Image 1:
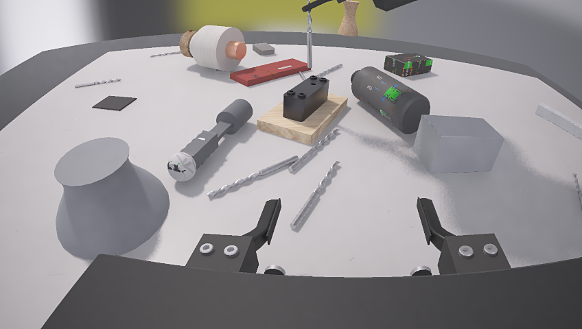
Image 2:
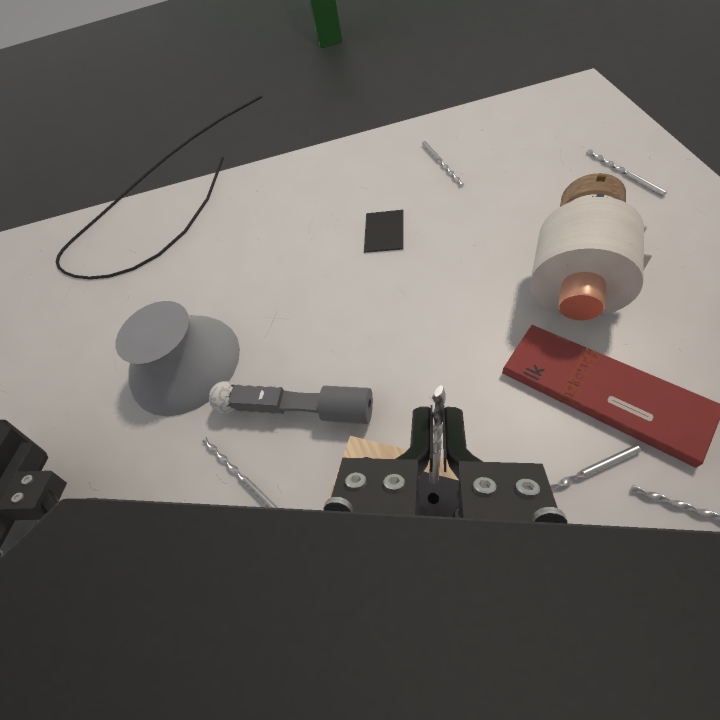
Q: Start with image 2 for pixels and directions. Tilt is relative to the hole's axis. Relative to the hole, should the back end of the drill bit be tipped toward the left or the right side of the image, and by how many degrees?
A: Toward the left side, 2 degrees
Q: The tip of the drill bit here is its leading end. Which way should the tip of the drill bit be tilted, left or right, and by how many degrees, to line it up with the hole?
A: Right, 2 degrees
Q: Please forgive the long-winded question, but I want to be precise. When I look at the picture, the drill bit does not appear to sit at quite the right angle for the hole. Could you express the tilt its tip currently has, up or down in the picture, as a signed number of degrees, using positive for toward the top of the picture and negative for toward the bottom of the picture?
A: -5°
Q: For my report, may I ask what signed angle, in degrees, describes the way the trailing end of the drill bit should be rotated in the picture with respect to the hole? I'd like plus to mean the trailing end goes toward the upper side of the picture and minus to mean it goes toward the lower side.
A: -5°
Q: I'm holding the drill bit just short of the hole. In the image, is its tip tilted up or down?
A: Down
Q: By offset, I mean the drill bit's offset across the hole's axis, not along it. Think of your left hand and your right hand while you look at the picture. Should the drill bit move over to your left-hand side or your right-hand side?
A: It should move over to the left-hand side.
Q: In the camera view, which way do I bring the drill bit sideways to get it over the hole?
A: To the left
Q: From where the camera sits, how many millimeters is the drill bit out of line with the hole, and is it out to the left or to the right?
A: 0.7 mm, to the right
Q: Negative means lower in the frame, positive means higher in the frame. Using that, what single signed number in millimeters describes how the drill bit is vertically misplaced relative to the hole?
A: +3.5 mm
